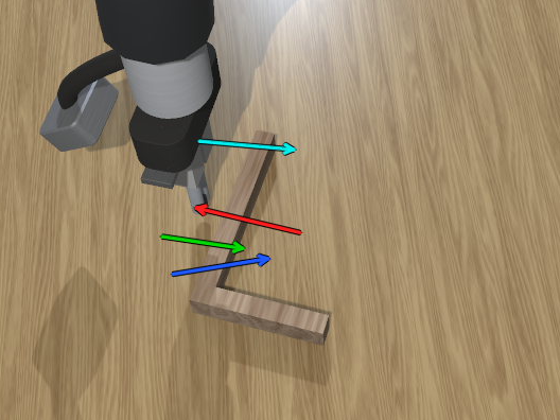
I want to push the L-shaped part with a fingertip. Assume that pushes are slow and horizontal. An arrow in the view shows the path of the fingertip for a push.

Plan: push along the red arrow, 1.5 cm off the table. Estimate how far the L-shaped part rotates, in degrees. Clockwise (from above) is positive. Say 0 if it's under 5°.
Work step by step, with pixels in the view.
The push goes from (300, 232) to (196, 208).
In the view, it goes mostly left.
The center of mass is at (246, 252).
The push's line passes above the center of mass.
Pushing left, above the center of mass, turns it counterclockwise.
Answer: -20
